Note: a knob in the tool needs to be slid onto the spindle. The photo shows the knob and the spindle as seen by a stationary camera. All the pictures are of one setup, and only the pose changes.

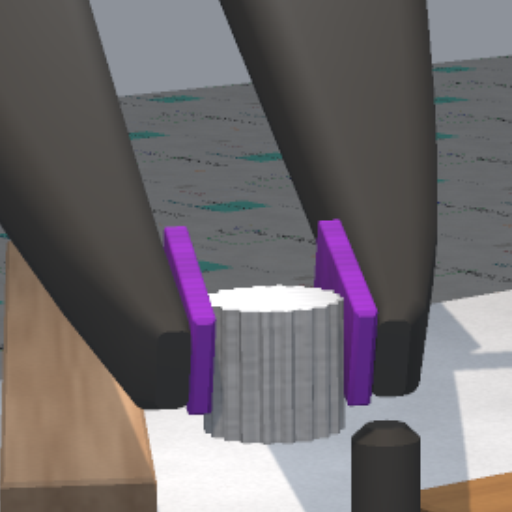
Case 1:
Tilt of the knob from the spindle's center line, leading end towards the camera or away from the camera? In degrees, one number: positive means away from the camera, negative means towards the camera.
0
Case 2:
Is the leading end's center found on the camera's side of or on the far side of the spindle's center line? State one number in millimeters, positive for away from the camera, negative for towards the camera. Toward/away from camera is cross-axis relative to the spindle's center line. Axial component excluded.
-1.6
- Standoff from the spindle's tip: 0.2 mm

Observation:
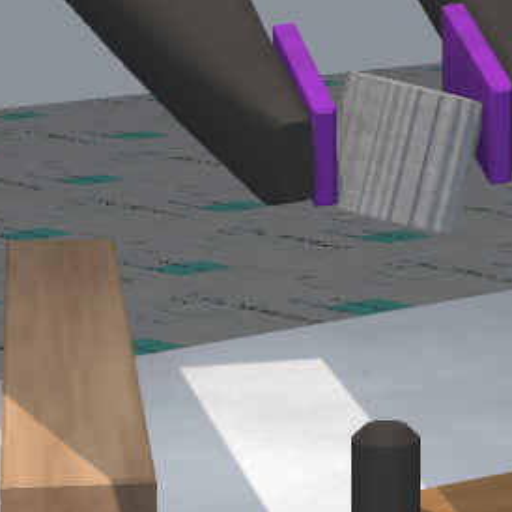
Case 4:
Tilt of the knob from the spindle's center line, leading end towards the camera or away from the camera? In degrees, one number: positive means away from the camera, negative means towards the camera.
-6
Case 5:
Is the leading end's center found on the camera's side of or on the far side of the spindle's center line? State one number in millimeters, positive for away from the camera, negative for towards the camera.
-1.4
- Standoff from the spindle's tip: 21.6 mm

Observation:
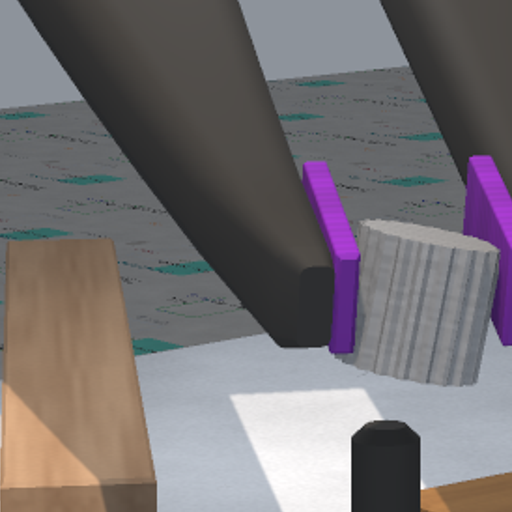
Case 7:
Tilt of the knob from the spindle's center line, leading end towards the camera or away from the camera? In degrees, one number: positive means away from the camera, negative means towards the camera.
-3
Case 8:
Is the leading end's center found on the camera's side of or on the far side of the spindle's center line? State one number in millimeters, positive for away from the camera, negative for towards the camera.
-11.5
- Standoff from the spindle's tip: 8.3 mm

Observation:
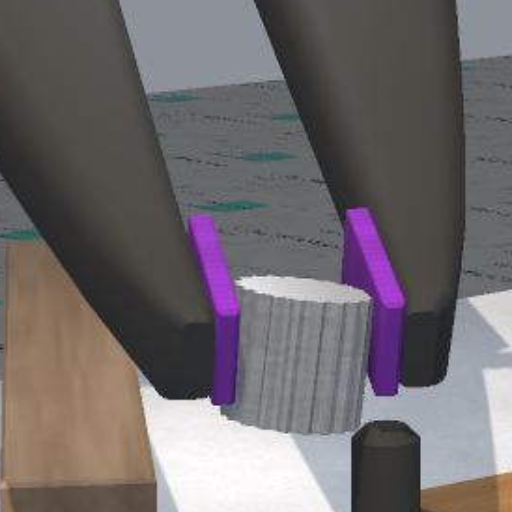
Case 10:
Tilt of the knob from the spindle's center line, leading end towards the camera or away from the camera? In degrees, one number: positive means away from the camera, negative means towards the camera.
-2
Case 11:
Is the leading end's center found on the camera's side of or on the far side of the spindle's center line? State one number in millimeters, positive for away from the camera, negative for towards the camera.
-2.3
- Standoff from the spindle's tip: 1.2 mm
